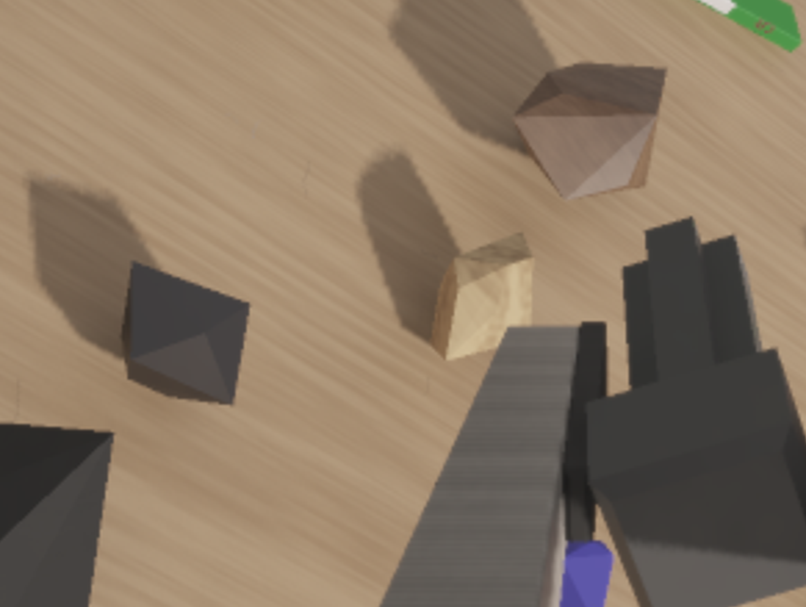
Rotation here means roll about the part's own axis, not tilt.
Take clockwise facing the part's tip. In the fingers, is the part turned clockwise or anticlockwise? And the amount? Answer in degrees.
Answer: 16° clockwise
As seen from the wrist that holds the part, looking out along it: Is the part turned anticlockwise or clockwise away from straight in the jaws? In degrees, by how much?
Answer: 16° anticlockwise
